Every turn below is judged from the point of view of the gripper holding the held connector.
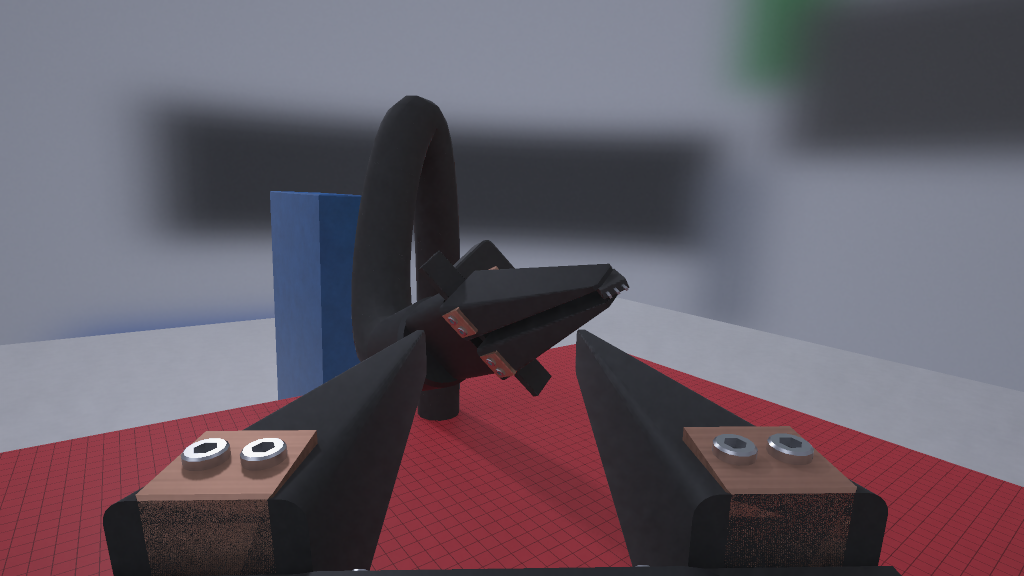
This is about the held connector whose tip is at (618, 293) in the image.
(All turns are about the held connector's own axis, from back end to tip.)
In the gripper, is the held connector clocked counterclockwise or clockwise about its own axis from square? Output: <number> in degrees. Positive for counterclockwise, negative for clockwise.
14.1
